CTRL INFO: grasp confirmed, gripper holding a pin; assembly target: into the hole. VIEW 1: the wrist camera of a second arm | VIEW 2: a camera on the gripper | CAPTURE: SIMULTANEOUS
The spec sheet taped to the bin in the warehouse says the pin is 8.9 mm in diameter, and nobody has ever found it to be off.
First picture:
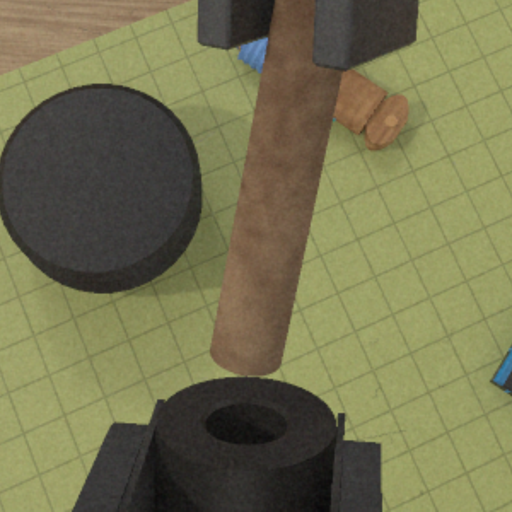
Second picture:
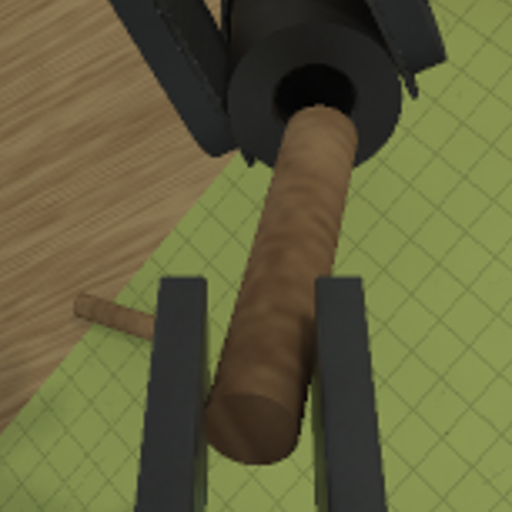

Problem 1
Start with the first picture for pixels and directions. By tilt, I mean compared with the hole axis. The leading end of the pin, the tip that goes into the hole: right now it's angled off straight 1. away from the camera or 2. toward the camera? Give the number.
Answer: 1
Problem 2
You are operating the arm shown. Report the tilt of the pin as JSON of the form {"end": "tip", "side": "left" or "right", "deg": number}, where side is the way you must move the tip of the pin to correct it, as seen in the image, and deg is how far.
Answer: {"end": "tip", "side": "right", "deg": 7.8}
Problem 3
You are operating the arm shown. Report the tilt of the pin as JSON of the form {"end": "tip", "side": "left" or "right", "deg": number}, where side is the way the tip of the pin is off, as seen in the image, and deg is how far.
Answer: {"end": "tip", "side": "left", "deg": 7.8}
